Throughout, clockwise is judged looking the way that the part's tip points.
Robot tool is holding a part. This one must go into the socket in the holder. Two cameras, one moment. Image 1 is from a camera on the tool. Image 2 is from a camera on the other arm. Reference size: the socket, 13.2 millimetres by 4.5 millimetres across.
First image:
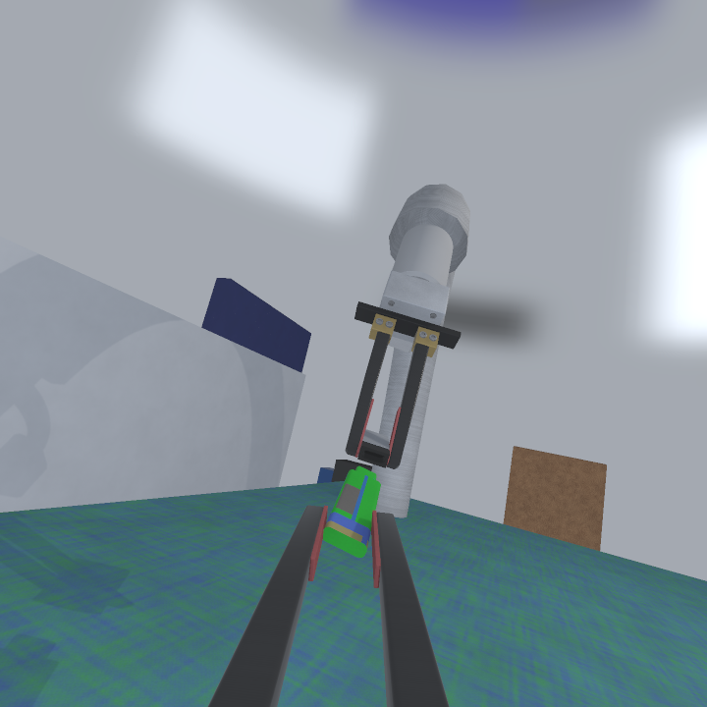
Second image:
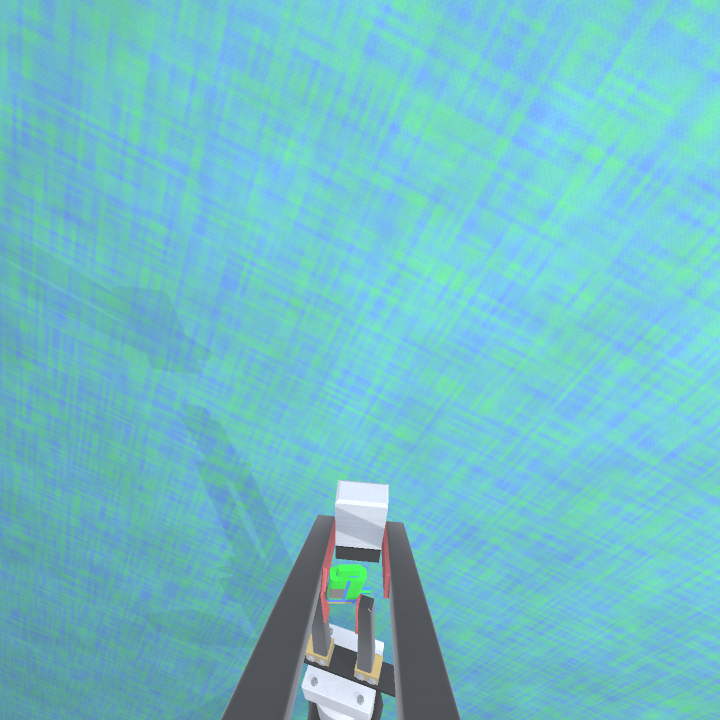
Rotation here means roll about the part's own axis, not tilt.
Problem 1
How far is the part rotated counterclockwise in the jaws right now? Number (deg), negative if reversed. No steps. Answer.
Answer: -18
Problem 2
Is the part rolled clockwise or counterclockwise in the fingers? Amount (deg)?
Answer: 18° clockwise
